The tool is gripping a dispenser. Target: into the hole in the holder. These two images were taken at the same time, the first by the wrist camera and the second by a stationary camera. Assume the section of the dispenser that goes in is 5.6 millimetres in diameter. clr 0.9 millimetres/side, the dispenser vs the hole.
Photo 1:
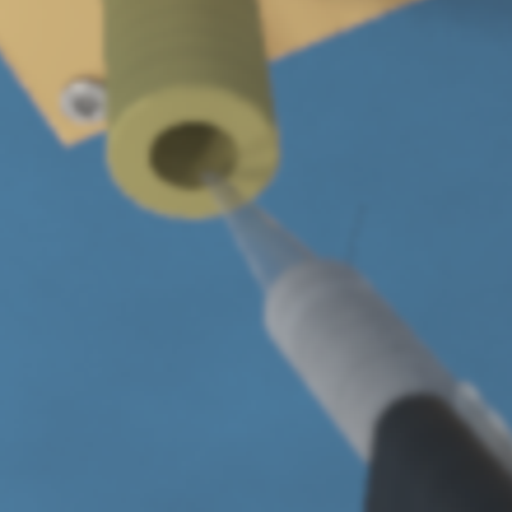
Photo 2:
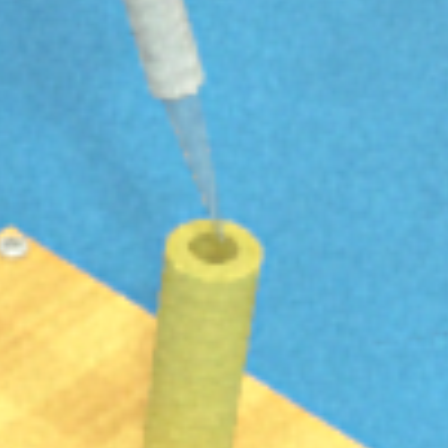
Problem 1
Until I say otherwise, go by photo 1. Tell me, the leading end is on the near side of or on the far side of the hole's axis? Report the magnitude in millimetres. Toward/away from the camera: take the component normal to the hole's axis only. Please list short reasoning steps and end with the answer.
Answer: Photo 1: leading end at [209, 174], hole at [193, 155]
Photo 2: leading end at [221, 238], hole at [213, 247]
Let g be the gap along the axis, d the offset away from photo 1's camera, and s the offset to the right in photo 1
s ≈ 1.2 mm
In photo 1 it looks 1.7 mm out along the axis: 0.61 g + 0.79 d = 1.7
In photo 2 it looks 1.0 mm across the axis (right is positive): 0.85 d - 0.53 s = 1.0
Solving: g = 0.3 mm, d = 1.9 mm
Answer: far side, 1.9 mm
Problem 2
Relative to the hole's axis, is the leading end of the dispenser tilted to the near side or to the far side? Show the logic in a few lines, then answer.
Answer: Leading end at [209, 174]
30 mm back along its center line: [331, 323]
If it were straight, that would be at [233, 420]
The difference has a component of 74.5 px to the near side
At about 10.06 px/mm, that's 74.5 / 10.06 = 7.4 mm
Its back end leans asin(7.4 / 30) = 14° that way, so its leading end points to the far side
Answer: far side
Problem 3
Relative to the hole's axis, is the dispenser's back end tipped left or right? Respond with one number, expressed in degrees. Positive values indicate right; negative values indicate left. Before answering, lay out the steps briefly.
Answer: Leading end at [209, 174]
30 mm back along its center line: [331, 323]
If it were straight, that would be at [233, 420]
The difference has a component of 105.7 px right
At about 14.2 px/mm, that's 105.7 / 14.2 = 7.4 mm
Its back end leans asin(7.4 / 30) = 14° that way, so its leading end points left
Answer: 14
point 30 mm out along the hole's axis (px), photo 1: [215, 398]
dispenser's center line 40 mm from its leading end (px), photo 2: [154, 7]
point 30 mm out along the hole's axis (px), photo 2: [235, 83]
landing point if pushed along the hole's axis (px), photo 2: [221, 240]
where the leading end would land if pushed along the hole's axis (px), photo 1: [208, 172]
